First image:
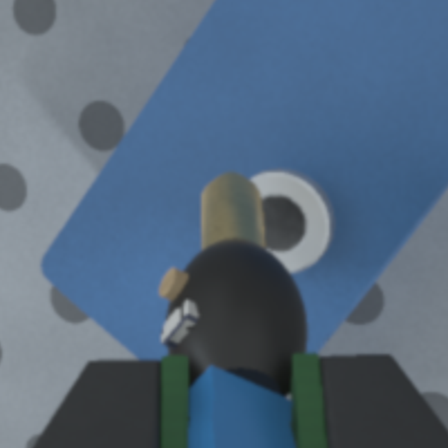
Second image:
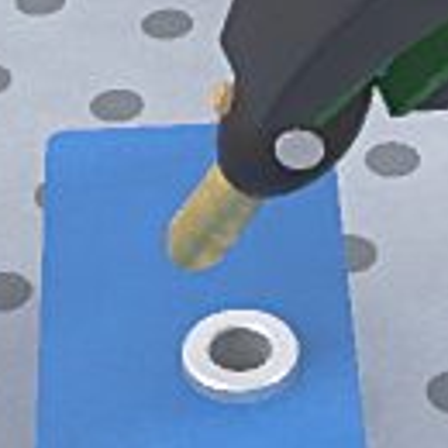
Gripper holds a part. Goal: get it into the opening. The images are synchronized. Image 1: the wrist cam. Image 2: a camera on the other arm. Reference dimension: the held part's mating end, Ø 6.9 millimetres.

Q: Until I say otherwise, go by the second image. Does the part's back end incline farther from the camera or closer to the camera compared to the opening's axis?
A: closer
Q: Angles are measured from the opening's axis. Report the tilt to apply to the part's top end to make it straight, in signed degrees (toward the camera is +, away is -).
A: -7°
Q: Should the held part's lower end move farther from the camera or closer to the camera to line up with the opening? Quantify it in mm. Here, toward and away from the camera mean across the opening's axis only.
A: 4.6 mm closer
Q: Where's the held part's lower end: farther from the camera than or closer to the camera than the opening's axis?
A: farther
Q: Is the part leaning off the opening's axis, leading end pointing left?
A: yes
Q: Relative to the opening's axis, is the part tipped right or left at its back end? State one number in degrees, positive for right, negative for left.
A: 30
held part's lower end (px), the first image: [230, 185]
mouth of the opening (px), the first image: [277, 224]
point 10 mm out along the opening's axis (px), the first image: [249, 244]
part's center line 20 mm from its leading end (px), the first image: [235, 293]
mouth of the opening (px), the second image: [240, 347]
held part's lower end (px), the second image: [183, 257]
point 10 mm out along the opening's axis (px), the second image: [237, 282]
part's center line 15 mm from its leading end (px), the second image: [247, 173]
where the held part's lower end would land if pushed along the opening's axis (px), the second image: [187, 322]
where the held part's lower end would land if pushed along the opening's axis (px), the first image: [260, 168]
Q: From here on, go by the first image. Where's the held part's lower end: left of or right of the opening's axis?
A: left
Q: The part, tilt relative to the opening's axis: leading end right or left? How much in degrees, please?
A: 21° left
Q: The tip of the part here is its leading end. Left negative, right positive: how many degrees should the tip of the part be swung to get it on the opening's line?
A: 21°
